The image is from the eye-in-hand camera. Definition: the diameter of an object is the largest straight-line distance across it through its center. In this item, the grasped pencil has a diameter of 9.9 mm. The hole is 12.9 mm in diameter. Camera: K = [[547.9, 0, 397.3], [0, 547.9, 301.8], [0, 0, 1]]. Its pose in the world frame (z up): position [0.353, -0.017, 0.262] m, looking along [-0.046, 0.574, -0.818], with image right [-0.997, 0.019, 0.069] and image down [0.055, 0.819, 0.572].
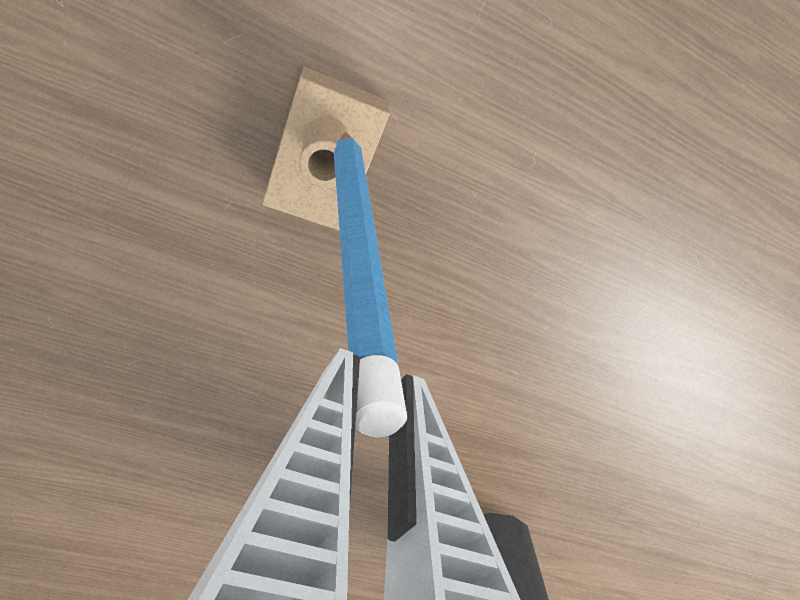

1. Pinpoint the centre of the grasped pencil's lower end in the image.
(345, 132)
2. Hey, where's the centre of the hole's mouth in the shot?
(324, 165)
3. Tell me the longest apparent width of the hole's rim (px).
33 px
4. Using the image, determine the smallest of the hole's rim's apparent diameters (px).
31 px
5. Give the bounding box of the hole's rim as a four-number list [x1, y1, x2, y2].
[307, 149, 340, 180]
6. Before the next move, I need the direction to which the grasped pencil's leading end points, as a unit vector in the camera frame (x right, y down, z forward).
[-0.12, -0.62, 0.77]
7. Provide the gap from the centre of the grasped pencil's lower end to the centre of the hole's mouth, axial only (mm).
2.3 mm
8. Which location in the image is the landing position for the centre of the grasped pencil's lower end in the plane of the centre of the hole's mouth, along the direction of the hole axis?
(345, 130)
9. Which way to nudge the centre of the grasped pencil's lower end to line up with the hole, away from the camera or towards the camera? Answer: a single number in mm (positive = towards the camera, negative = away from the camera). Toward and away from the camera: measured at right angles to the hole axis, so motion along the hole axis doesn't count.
-14.5
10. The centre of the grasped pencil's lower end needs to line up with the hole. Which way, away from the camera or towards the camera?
away
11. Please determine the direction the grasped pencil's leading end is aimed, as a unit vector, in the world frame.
[0.05, -0.07, -1.00]
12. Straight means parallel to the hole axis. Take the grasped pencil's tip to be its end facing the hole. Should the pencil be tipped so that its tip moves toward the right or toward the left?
Its tip should move toward the right.
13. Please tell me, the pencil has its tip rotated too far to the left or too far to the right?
Too far to the left.
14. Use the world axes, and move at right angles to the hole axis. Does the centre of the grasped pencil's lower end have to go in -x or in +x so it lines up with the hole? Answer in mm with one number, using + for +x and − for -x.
9.2
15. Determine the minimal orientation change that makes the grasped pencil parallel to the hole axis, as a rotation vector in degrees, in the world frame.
[4, 3, 0]
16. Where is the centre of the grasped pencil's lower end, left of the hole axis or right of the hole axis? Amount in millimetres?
right, 7.0 mm
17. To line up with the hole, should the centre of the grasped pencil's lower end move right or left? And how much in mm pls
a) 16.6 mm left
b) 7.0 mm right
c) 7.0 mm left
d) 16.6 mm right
c
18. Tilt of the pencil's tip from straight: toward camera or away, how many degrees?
Toward, 4°
